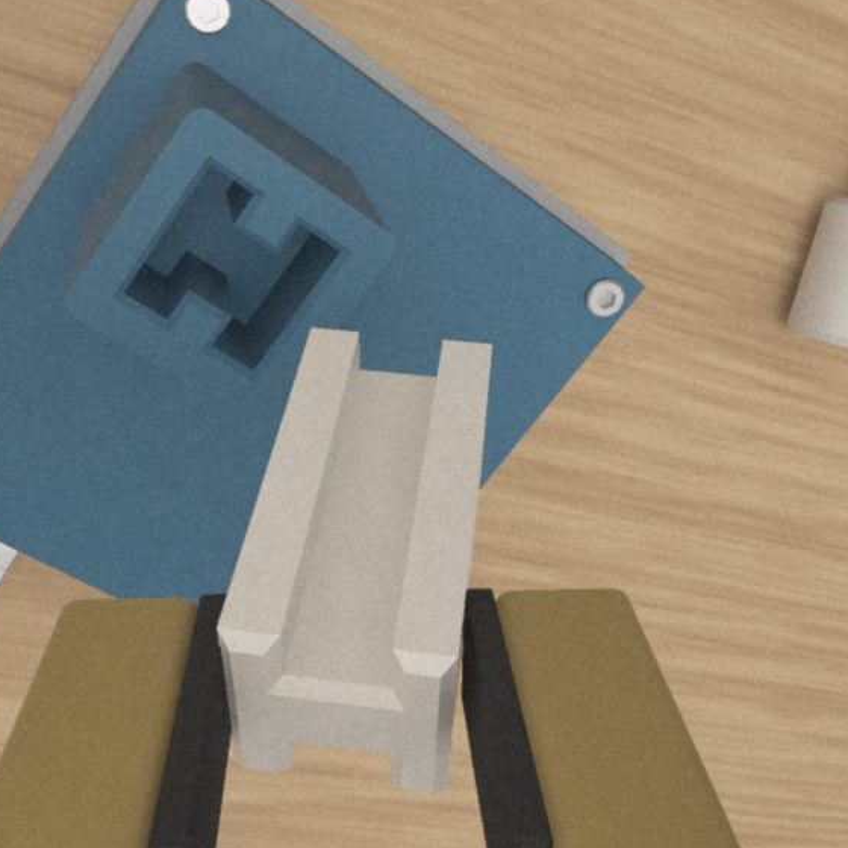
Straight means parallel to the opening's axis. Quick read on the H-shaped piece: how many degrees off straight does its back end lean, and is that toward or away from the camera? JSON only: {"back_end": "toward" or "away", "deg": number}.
{"back_end": "away", "deg": 11.0}
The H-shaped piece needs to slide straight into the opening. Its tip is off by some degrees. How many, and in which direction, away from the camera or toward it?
11.0 degrees, toward the camera.
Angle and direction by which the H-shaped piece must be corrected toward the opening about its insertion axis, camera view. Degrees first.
36.7° clockwise
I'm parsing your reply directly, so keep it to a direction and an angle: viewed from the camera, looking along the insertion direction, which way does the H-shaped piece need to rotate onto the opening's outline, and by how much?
clockwise 36.7°
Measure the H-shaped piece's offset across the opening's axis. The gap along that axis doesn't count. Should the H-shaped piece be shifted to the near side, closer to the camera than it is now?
Yes
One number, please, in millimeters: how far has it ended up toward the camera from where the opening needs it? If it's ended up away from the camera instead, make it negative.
-7.9 mm
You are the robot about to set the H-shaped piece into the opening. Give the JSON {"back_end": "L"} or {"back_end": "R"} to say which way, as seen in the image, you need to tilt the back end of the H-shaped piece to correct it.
{"back_end": "R"}
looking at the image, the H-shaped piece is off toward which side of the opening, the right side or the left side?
the right side
